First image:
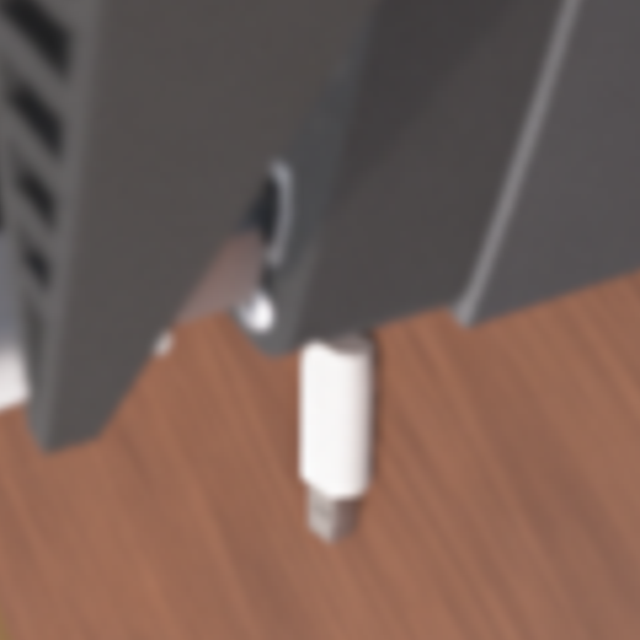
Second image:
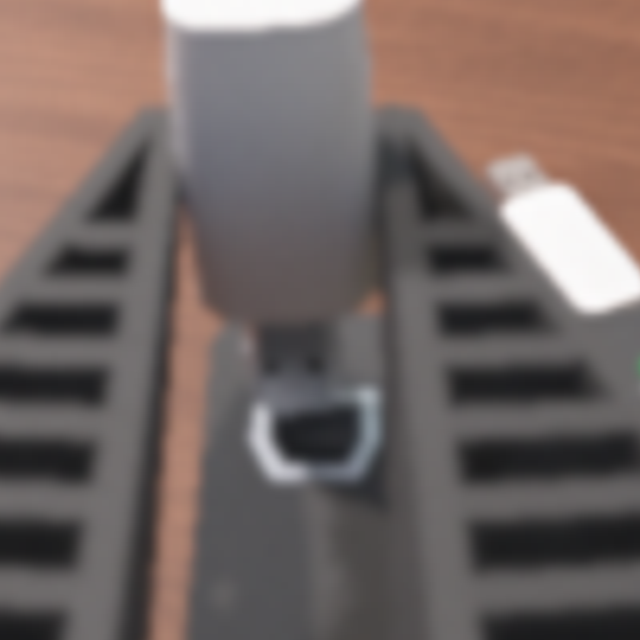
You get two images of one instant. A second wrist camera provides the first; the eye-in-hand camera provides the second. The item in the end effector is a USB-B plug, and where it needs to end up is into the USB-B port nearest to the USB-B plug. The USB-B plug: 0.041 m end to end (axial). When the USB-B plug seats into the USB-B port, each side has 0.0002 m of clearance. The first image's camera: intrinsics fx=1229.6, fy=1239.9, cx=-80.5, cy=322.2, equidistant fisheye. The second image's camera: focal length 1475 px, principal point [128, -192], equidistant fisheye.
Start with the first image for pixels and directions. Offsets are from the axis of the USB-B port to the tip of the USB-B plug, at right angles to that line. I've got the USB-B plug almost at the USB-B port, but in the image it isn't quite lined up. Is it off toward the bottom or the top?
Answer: bottom
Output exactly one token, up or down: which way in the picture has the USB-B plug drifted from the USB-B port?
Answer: down
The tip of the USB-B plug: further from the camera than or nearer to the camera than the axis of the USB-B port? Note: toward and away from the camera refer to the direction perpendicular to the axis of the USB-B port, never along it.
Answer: further
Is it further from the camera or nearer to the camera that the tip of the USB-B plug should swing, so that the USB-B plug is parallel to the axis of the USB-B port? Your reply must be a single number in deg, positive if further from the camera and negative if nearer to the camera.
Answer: -2.9
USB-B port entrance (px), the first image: [257, 193]
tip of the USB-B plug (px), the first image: [239, 242]
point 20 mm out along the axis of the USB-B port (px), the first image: [66, 236]
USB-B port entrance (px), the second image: [315, 433]
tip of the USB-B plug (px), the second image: [296, 382]
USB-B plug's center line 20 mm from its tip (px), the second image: [281, 209]
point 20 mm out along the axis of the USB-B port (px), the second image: [321, 264]
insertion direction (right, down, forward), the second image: [0.06, 0.91, 0.41]
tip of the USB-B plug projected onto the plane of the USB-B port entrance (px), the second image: [296, 399]
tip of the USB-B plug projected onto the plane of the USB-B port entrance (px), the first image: [259, 238]
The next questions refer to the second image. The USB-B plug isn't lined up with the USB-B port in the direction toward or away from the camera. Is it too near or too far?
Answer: Too far
